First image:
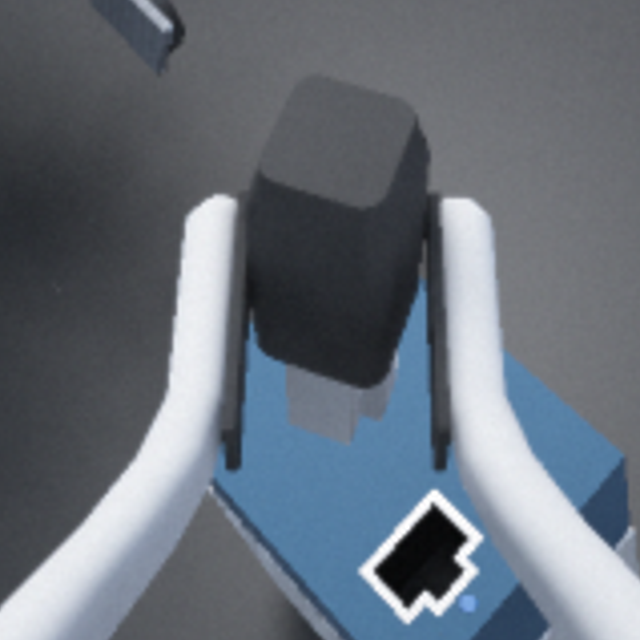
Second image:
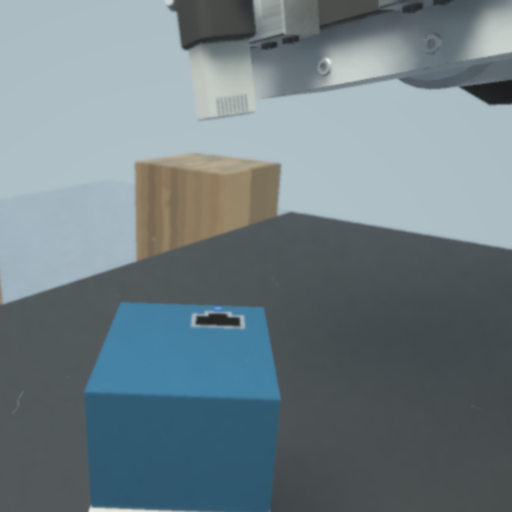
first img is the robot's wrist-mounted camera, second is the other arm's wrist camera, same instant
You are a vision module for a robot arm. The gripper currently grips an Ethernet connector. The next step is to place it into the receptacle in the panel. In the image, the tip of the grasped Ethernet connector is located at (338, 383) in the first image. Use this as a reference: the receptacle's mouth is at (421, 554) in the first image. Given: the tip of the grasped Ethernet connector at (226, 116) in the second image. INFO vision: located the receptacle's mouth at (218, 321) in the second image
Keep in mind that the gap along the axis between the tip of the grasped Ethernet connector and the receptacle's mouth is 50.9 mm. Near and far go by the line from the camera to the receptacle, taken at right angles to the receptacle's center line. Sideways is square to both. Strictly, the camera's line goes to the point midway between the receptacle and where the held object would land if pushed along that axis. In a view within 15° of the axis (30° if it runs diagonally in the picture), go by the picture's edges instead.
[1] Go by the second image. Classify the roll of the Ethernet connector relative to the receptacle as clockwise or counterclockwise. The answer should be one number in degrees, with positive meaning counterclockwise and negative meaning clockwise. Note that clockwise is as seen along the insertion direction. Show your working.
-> Across its tip, its midline runs from (203, 119) to (248, 113)
Matched to the receptacle, that would run from (201, 120) to (252, 112)
So it's rolled about 27° counterclockwise
So: 27

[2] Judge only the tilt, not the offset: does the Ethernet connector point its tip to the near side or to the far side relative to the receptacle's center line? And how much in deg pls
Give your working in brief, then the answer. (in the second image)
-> If it were straight, the Ethernet connector would be seen about 86° from end-on
It's seen about 91° from end-on
Its tail end leans 91 - 86 = 5° to the far side, so its tip points to the near side
So: 5° to the near side

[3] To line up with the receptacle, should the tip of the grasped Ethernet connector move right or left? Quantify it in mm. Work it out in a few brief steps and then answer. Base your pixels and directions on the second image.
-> Tip at (226, 116), receptacle at (218, 321)
Gap along the axis ≈ 50.9 mm
Pushed straight in, it lands at (217, 324)
Its miss has a component of 0.4 px left
Scale that way ≈ 3.79 px/mm
Offset = 0.4 / 3.79 = 0.1 mm
So: 0.1 mm right

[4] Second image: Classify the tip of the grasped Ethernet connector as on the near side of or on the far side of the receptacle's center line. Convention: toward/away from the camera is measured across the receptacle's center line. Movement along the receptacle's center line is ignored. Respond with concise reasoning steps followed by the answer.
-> The second image: tip at (226, 116), receptacle at (218, 321)
The first image: tip at (338, 383), receptacle at (421, 554)
Let g be the gap along the axis, d the offset away from the second image's camera, and s the offset to the right in the second image
s ≈ -0.1 mm
In the second image it looks 46.2 mm out along the axis: 0.93 g + 0.38 d = 46.2
In the first image it looks 17.9 mm out along the axis: 0.31 g - 0.9 d - 0.31 s = 17.9
Solving: g = 50.7 mm, d = -2.4 mm
So: Near side

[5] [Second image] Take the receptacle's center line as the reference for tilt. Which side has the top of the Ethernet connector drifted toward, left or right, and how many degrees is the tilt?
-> Left, 10°

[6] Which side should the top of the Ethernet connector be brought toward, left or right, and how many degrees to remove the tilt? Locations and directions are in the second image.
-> Right, 10°
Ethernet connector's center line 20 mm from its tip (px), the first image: (338, 284)
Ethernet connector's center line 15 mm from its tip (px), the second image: (218, 43)
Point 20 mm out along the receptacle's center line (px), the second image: (221, 247)
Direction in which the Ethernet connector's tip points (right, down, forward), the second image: [0.14, 0.93, 0.34]
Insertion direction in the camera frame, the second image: [-0.02, 0.90, 0.43]
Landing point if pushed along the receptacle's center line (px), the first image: (409, 540)
